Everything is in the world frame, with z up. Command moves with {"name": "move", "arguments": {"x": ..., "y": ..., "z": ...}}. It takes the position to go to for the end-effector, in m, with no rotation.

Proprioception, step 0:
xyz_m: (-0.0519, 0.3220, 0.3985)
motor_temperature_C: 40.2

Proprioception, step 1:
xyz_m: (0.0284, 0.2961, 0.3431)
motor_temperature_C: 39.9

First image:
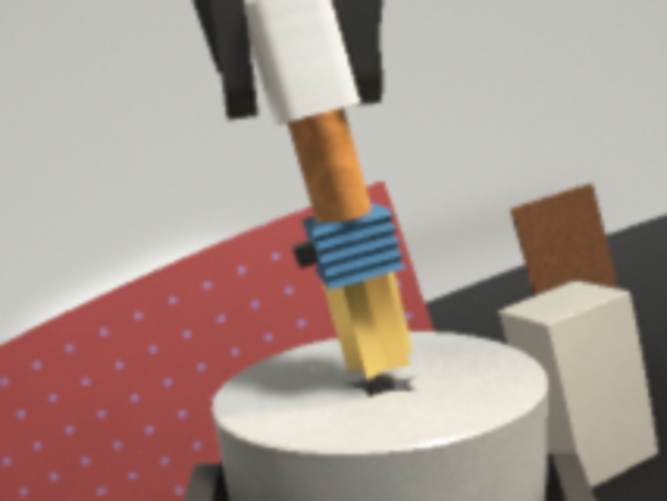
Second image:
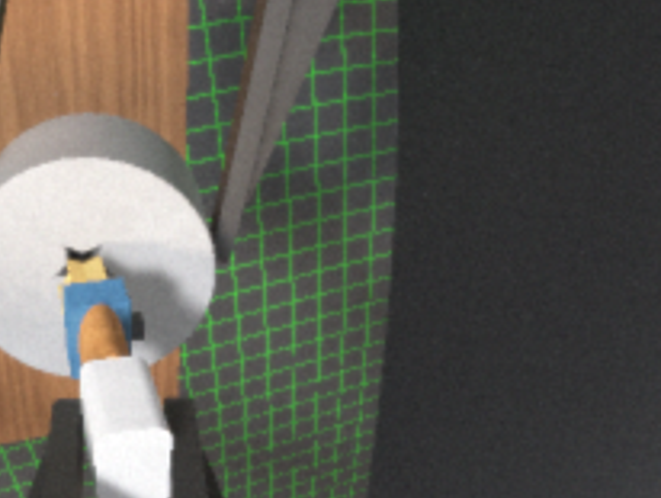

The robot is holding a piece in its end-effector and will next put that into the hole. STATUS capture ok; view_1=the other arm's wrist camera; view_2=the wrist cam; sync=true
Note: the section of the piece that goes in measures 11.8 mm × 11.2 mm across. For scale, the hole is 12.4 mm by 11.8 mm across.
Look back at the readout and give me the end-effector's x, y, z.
(0.0284, 0.2961, 0.3431)

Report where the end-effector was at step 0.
(-0.0519, 0.3220, 0.3985)

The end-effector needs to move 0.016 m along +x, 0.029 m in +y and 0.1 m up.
{"name": "move", "arguments": {"x": 0.0444, "y": 0.3251, "z": 0.4431}}
